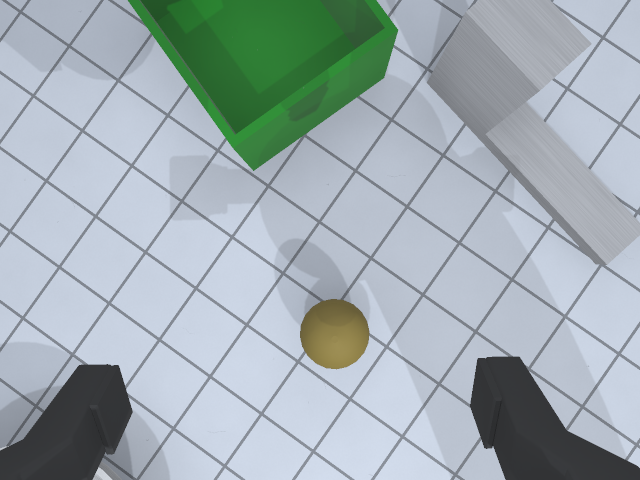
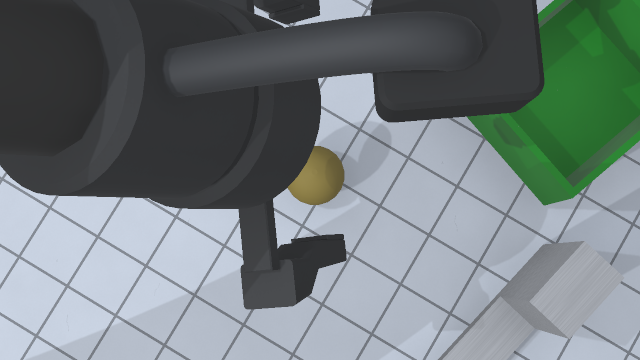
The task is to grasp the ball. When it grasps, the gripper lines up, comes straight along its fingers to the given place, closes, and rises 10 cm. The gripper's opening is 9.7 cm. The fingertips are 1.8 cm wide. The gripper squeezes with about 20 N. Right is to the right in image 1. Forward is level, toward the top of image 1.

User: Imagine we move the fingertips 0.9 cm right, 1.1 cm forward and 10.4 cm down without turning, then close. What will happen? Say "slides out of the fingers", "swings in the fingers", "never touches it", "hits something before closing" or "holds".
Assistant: holds

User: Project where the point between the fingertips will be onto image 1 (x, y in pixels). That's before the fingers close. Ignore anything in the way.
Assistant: [330, 306]

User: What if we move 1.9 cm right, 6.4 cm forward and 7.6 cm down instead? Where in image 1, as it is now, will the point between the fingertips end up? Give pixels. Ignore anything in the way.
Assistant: [352, 192]

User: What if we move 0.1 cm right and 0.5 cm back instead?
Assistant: [301, 403]
